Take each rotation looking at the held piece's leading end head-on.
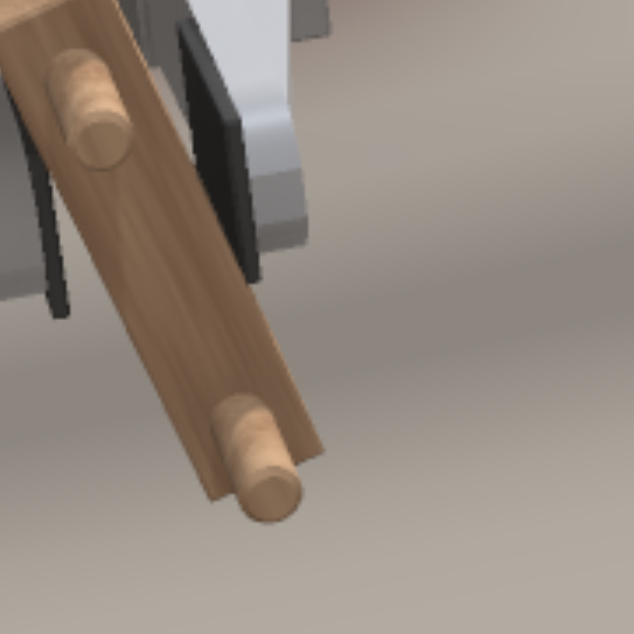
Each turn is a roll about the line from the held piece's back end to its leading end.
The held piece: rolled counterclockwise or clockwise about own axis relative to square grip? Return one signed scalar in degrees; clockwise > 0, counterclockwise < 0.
-16
